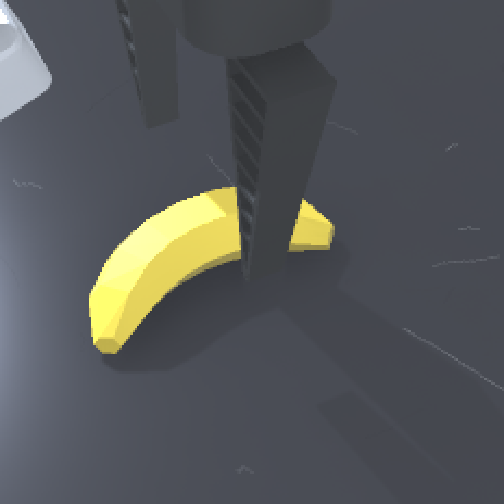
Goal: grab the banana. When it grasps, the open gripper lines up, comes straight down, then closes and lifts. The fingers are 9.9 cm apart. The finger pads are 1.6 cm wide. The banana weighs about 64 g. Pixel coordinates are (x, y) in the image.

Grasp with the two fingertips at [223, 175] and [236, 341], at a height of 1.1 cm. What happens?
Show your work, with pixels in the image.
Way in: clear.
The fingers overlap it by 1.8 cm from their tips.
Width at the pads: 3.4 cm
Once gripped, the pads press on it about 5° from head-on.
Weight: about 64 g
Center of mass: [197, 247], 1.7 cm horizontally from the middle of where it's gripped
The pads can hold that.
Answer: It's held firmly, and lifts cleanly.
